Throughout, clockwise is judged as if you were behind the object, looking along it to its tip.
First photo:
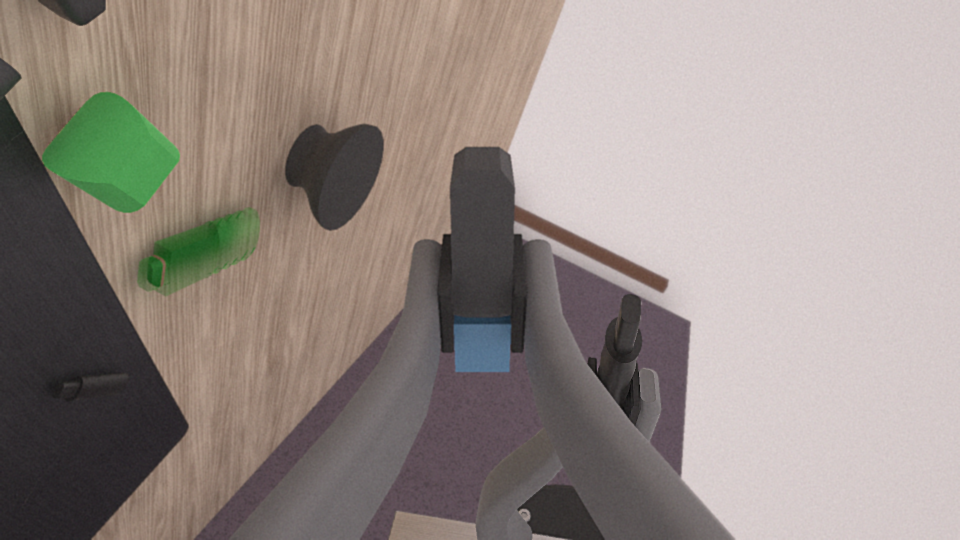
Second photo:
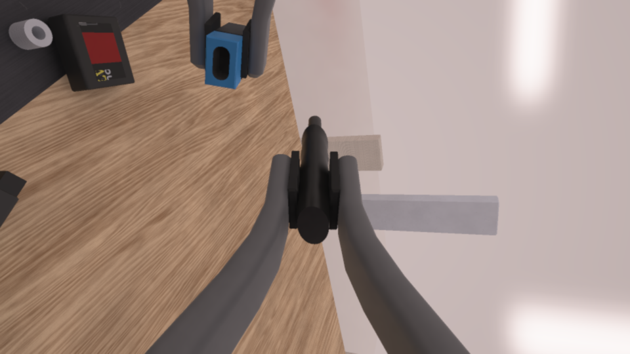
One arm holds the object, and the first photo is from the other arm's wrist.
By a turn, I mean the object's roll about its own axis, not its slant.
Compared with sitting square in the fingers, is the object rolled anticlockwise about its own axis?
yes
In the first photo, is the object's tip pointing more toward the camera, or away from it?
toward
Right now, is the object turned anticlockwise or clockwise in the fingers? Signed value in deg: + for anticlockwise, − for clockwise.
4
